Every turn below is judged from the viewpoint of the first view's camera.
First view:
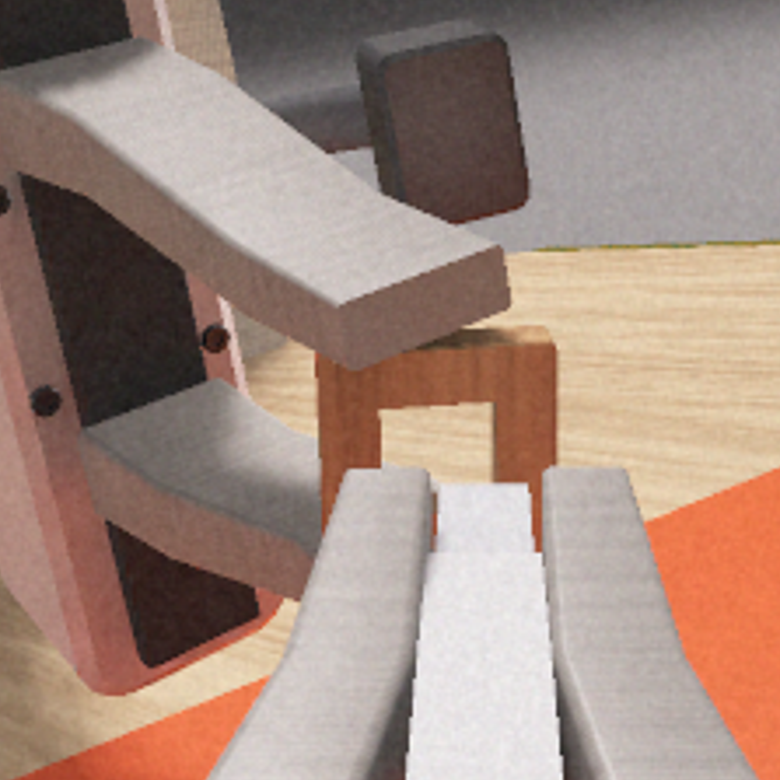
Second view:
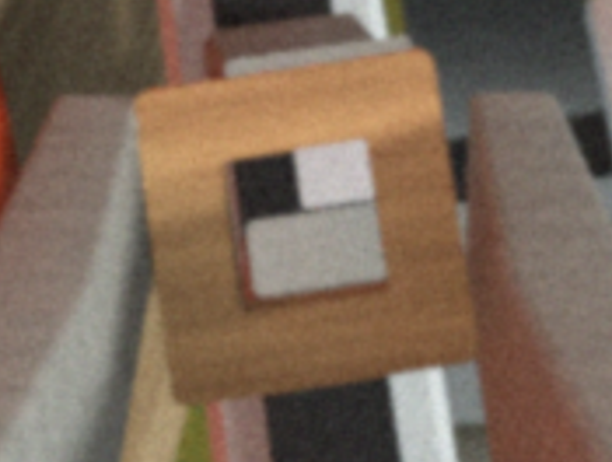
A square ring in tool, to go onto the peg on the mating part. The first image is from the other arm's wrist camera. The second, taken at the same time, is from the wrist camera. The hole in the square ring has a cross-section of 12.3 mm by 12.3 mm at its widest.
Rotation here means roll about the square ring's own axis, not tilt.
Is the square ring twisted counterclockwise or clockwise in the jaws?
clockwise
